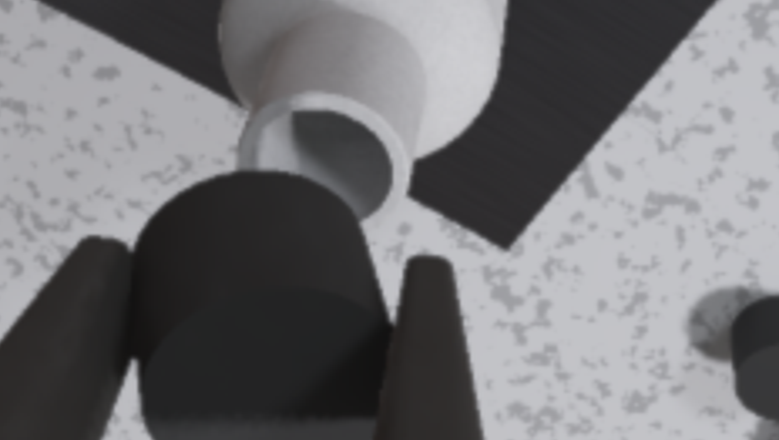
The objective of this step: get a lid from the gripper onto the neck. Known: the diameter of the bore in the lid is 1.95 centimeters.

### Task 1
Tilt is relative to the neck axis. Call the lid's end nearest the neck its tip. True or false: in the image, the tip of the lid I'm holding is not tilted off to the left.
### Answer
False

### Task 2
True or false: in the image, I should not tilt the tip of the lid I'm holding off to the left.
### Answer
True

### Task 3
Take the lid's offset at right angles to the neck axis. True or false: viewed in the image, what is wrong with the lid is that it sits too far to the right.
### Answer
False
